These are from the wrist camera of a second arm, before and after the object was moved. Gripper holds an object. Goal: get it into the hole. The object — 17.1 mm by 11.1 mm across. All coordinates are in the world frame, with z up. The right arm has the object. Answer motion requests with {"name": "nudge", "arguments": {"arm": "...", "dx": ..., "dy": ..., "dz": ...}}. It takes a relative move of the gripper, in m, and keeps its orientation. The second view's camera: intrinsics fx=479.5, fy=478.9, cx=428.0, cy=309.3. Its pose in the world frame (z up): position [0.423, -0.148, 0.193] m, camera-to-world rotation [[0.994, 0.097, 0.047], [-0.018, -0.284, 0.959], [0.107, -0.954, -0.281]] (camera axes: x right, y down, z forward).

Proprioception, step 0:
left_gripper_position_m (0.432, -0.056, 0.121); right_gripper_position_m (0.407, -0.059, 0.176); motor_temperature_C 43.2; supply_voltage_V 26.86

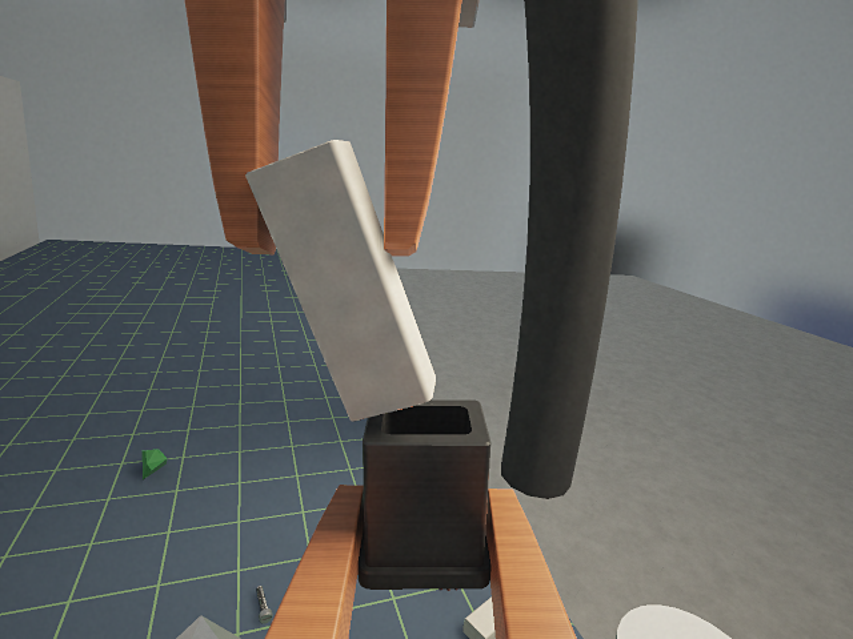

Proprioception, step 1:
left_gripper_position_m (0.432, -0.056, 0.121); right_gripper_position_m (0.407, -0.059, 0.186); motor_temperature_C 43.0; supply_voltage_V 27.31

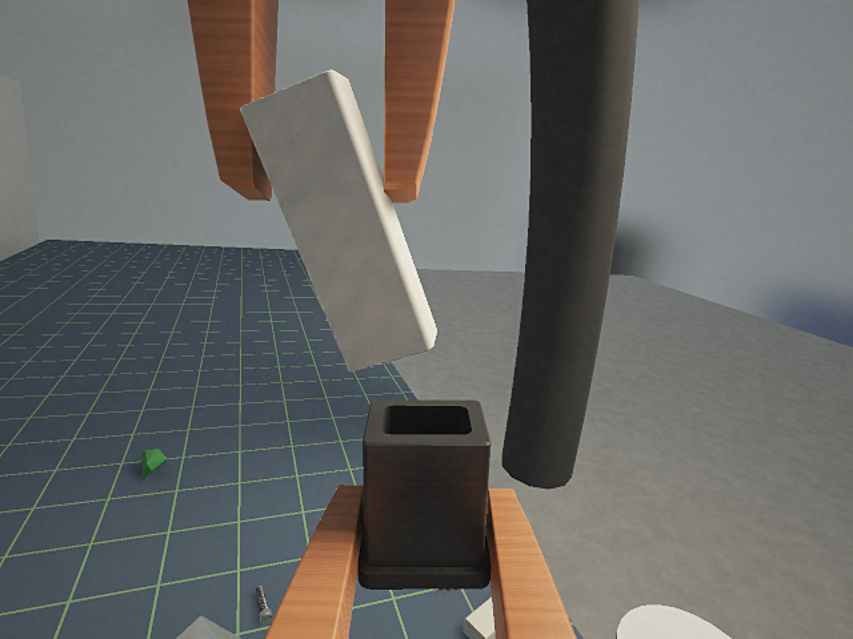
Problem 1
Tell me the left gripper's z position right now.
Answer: 0.121 m
